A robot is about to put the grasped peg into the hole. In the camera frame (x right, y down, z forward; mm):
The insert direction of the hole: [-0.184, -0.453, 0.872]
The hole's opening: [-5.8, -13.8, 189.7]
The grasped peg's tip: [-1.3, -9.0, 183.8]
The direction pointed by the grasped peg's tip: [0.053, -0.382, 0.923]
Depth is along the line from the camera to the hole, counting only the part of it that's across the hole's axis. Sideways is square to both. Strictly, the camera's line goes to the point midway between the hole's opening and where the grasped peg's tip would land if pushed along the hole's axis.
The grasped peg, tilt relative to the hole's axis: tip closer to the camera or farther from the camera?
farther

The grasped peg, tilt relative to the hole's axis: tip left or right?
right

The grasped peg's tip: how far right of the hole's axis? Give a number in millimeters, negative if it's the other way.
2.4

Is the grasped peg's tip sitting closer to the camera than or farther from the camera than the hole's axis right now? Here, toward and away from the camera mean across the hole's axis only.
farther
